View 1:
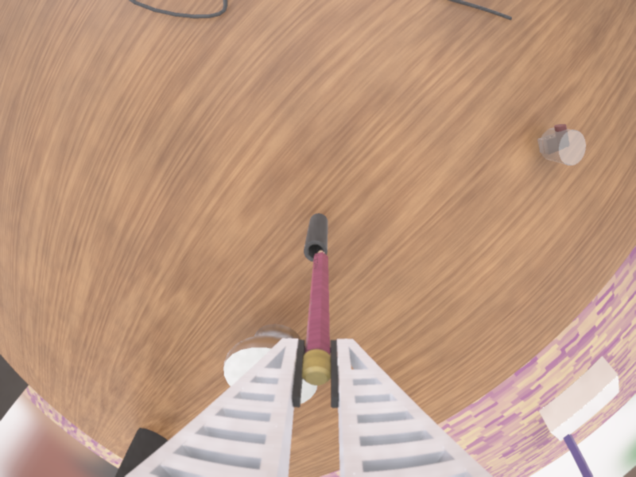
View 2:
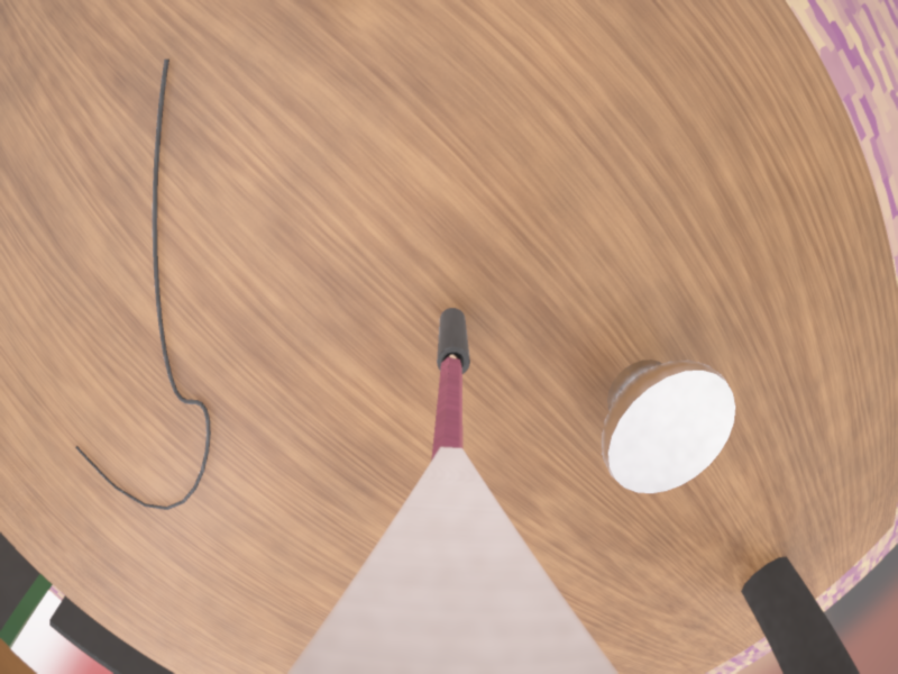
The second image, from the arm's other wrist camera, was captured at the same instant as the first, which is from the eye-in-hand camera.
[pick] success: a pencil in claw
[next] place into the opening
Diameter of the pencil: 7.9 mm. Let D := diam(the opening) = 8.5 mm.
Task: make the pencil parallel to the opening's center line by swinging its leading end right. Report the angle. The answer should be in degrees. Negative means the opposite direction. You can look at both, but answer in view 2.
-1
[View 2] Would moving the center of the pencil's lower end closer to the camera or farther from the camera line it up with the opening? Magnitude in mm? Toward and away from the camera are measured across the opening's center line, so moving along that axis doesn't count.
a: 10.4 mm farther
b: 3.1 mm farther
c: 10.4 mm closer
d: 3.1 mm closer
b
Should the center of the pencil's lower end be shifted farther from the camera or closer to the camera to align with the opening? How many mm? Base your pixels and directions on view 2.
3.1 mm farther
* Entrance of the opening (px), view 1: (315, 251)
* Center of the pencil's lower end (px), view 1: (321, 250)
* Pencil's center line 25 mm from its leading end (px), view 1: (320, 271)
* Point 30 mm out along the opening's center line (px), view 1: (312, 279)
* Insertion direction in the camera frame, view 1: [0.02, -0.38, 0.93]
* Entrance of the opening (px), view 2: (453, 362)
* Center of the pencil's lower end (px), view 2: (452, 355)
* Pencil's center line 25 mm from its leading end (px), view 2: (450, 385)
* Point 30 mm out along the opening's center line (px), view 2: (454, 402)
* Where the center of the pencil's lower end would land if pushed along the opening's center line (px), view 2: (452, 355)
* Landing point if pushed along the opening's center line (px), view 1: (321, 250)
